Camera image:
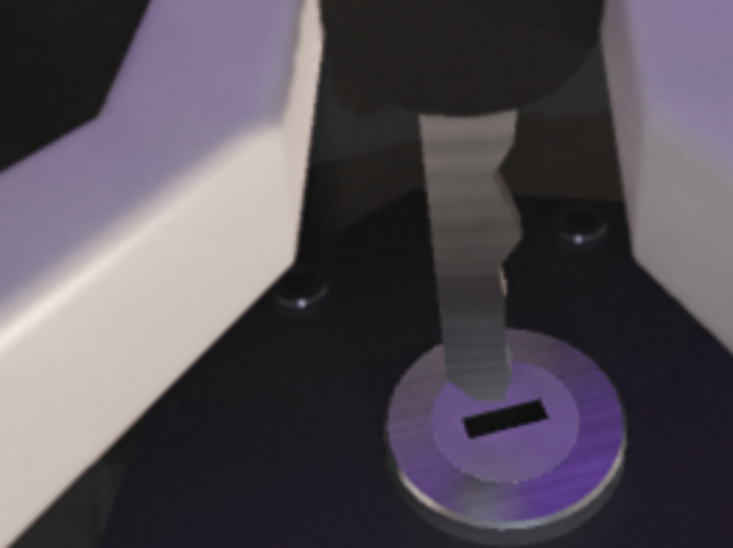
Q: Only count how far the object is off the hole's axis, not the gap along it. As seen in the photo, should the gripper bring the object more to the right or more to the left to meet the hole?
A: It should bring it more to the right.

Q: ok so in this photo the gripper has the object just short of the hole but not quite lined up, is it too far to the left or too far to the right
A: too far to the left

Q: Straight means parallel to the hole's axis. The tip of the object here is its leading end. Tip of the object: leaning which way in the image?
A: Right

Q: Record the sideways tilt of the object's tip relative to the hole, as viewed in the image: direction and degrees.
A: Right, 2°

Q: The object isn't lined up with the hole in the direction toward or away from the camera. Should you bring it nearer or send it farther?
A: Farther

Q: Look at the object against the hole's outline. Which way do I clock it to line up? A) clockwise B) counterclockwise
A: B
